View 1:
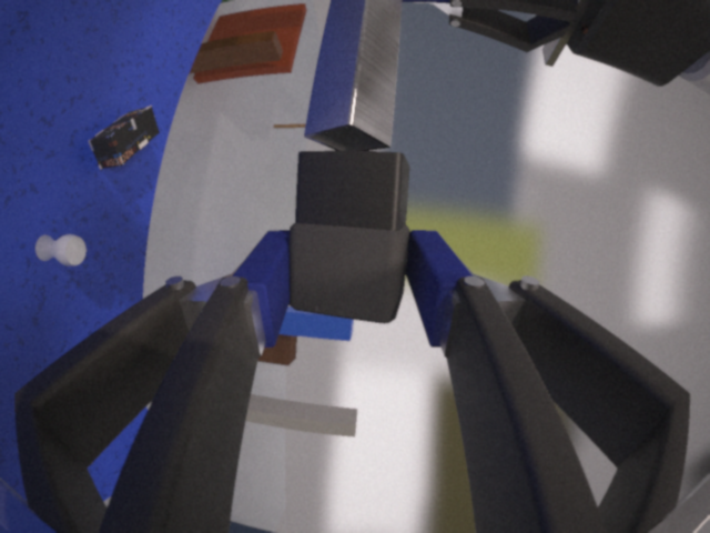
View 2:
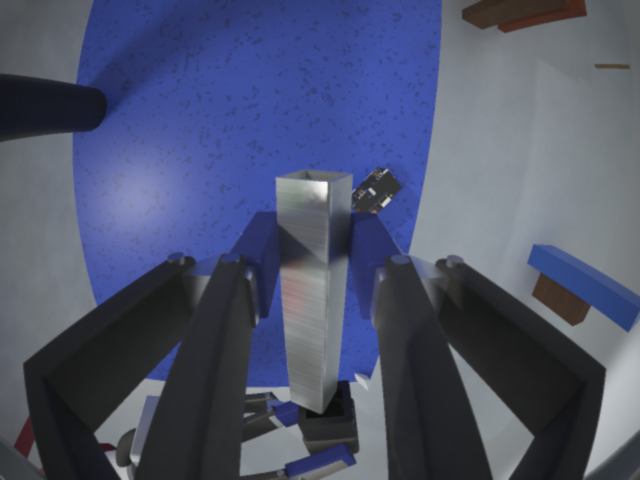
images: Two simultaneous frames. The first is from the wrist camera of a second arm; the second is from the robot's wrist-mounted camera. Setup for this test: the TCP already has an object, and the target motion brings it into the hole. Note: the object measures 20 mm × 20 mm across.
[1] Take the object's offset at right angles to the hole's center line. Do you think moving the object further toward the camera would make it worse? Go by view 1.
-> Yes
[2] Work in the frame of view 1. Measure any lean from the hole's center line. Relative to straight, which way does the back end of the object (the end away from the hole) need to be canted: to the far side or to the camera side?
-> Camera side
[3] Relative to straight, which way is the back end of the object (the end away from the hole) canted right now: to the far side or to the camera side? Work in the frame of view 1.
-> Far side
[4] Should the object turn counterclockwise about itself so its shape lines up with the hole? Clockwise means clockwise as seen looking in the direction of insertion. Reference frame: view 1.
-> Yes
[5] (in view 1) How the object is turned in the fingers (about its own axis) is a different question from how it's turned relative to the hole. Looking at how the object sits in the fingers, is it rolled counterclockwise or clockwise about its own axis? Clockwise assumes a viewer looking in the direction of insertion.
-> Clockwise
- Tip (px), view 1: (347, 141)
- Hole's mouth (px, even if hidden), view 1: (359, 158)
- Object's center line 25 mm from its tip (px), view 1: (356, 74)
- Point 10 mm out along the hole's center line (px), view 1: (361, 129)
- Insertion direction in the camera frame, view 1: [-0.06, 0.98, 0.21]
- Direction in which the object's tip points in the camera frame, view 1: [-0.11, 0.99, 0.06]
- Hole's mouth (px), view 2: (324, 402)
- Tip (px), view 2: (314, 394)
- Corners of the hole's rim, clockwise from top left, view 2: (306, 389), (341, 386), (344, 415), (305, 418)
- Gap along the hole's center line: 4.8 mm
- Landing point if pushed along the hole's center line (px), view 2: (315, 399)
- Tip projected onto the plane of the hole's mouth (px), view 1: (346, 156)
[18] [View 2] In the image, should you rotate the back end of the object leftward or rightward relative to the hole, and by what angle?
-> Leftward, 9°
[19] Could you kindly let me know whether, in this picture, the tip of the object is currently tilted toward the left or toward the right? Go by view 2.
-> The tip is tilted toward the left.
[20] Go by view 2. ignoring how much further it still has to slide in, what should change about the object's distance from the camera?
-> make it closer
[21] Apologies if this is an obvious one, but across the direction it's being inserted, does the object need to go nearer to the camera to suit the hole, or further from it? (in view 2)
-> nearer
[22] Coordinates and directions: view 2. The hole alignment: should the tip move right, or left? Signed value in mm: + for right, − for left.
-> 4.7
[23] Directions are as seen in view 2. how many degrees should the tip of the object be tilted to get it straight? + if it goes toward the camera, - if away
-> +3°
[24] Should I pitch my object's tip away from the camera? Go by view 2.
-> No.
